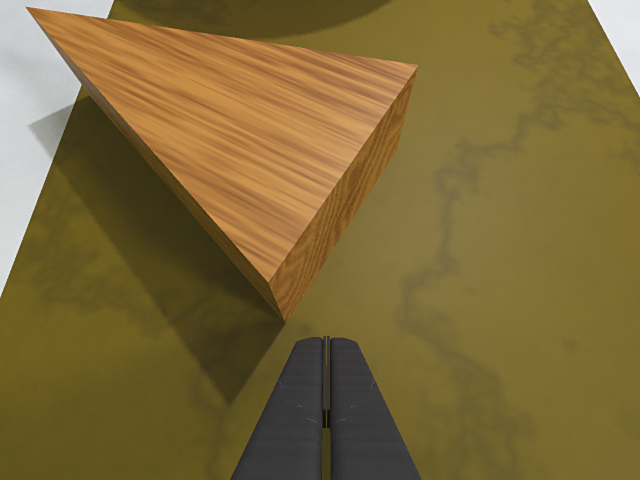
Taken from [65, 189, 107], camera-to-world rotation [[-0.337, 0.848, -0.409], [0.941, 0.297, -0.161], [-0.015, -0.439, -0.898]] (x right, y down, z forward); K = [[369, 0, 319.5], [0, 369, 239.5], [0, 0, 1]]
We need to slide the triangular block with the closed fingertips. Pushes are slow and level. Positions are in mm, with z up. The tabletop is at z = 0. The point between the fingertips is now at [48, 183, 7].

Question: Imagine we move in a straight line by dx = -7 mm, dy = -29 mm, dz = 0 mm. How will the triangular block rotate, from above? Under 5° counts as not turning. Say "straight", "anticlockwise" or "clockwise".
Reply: clockwise

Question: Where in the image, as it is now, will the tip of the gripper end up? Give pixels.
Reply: [238, 287]

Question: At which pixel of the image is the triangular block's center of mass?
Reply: [238, 142]

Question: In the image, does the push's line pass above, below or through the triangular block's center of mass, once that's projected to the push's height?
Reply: Below it

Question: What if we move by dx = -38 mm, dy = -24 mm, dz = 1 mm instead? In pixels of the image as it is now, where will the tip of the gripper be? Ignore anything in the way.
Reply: [295, 200]

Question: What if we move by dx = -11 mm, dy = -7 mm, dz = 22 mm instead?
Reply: [312, 268]
